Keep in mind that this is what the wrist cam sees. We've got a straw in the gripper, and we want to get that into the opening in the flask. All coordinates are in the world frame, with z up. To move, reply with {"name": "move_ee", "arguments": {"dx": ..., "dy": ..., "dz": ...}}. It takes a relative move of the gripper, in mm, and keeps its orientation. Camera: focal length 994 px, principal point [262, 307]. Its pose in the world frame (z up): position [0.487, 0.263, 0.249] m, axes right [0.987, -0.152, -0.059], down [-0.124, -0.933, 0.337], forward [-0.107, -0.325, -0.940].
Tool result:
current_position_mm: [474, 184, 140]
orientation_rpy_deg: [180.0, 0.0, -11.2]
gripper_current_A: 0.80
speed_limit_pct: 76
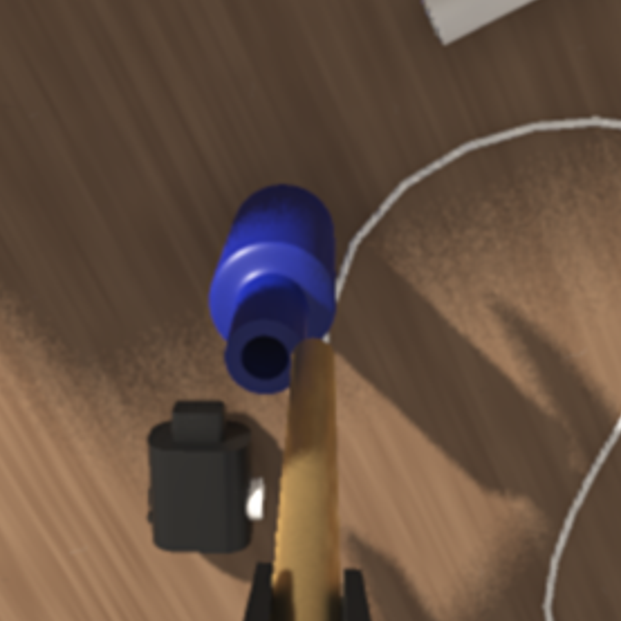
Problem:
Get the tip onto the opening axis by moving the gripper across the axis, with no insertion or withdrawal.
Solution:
{"name": "move_ee", "arguments": {"dx": -10, "dy": 1, "dz": 0}}
